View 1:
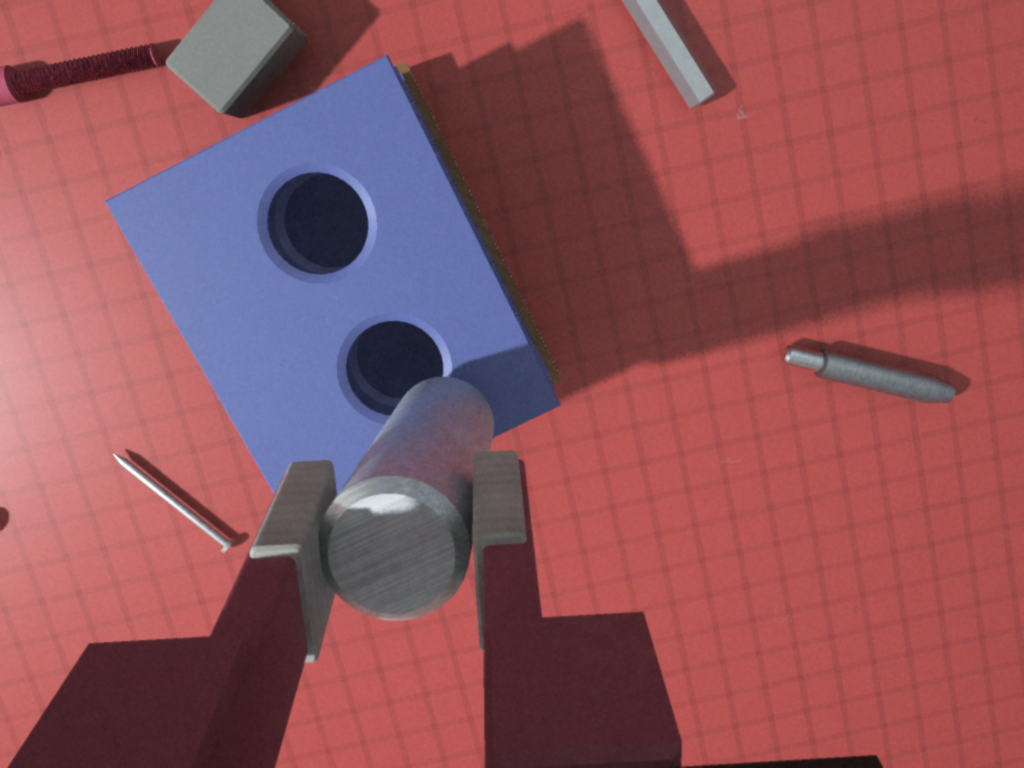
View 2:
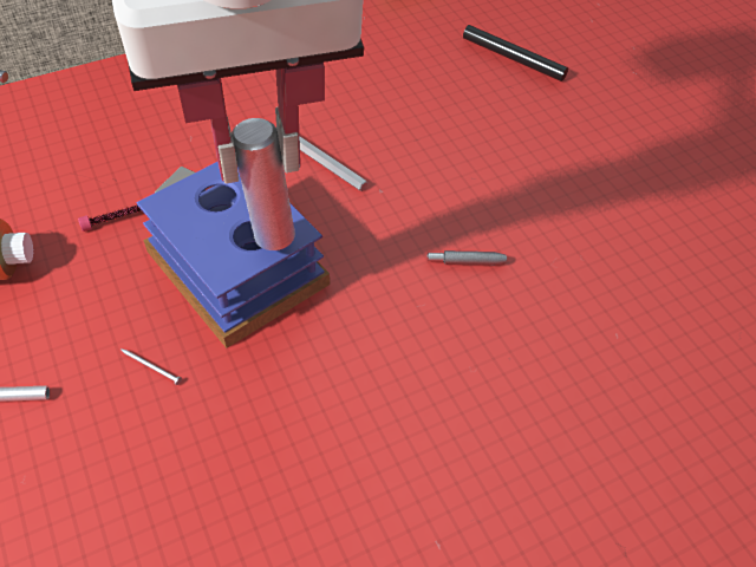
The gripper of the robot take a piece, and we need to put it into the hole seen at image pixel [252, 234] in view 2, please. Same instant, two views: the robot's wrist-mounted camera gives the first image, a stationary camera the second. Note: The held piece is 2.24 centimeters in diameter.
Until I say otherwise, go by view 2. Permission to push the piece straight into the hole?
No. Tilt the piece's back end 3 deg right, pivoting on its tip. Move the piece 12.3 mm left and 10.5 mm to the far side. Then guide it straight in.
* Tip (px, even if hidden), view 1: (445, 423)
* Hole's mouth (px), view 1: (394, 369)
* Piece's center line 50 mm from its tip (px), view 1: (416, 492)
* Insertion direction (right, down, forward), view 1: [-0.03, -0.21, 0.98]
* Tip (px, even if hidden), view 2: (275, 237)
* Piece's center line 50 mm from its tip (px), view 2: (262, 173)
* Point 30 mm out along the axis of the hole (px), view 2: (247, 197)
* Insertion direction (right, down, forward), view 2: [-0.03, 0.60, 0.80]
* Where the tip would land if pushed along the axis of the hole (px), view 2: (276, 245)
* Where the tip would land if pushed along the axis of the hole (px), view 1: (446, 415)
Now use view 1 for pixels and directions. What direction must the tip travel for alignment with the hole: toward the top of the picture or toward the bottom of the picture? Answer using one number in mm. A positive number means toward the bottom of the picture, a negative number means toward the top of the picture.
-11.0
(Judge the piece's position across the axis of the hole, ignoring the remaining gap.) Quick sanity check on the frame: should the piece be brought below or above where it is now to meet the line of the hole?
Above
